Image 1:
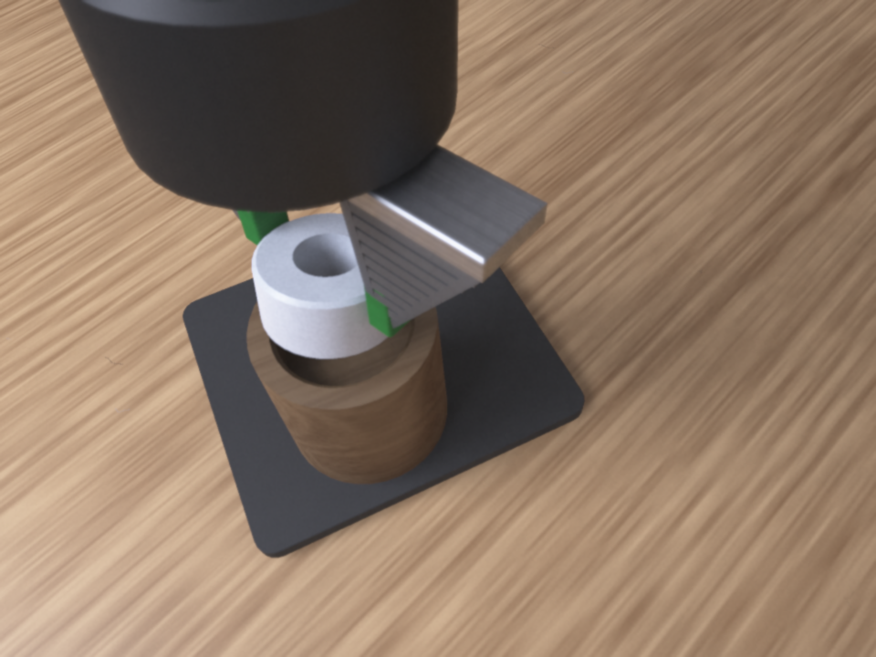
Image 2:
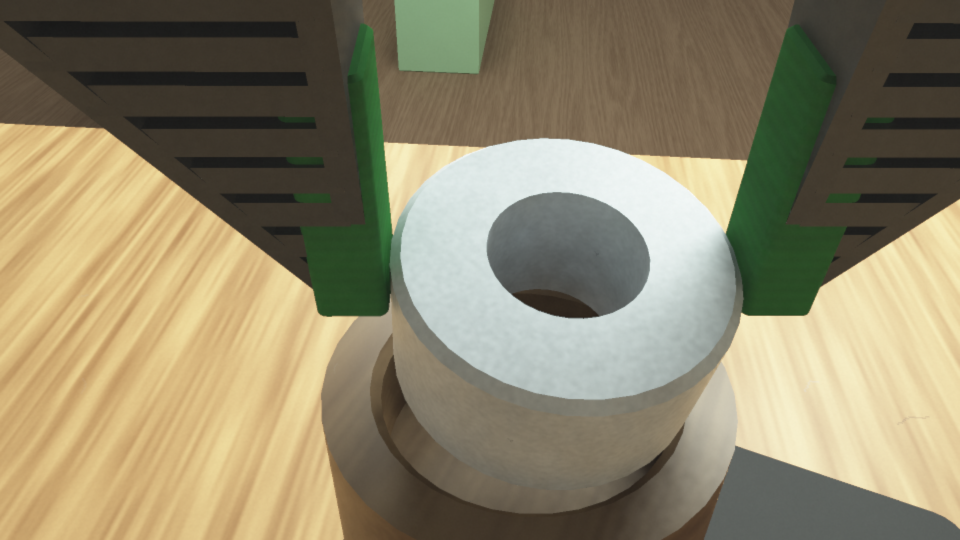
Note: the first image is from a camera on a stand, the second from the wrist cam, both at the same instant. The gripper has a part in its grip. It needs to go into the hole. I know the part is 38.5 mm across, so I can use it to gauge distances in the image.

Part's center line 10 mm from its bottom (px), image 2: (556, 298)
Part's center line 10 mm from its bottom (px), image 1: (329, 279)
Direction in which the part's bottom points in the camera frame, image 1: [-0.04, 0.71, 0.70]
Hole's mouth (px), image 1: (341, 323)
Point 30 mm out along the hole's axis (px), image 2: (540, 187)

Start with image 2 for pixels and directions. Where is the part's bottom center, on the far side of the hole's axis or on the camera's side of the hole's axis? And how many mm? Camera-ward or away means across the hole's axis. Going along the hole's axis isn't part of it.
0.4 mm to the far side

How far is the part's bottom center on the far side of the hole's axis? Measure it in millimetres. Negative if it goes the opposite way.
+0.4

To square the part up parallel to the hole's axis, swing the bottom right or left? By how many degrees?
5° right

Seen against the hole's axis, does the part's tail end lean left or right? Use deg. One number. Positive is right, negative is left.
+5
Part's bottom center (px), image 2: (545, 344)
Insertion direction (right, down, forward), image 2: [-0.01, 0.78, 0.62]
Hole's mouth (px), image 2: (527, 380)

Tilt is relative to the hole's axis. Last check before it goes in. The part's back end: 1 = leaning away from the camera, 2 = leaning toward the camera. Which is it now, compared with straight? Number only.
2

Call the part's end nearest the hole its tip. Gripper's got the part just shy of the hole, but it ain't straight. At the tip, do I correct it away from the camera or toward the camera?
Toward
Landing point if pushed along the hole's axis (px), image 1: (336, 320)
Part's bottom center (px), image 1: (332, 307)
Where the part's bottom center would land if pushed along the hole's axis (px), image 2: (542, 379)
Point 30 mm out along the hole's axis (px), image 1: (320, 256)
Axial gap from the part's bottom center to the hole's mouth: 6.3 mm

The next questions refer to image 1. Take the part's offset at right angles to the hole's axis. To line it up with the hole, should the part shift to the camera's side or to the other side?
the camera's side

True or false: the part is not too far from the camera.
False

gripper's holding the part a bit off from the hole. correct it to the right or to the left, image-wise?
to the right

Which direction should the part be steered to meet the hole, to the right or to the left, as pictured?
It should be steered to the right.
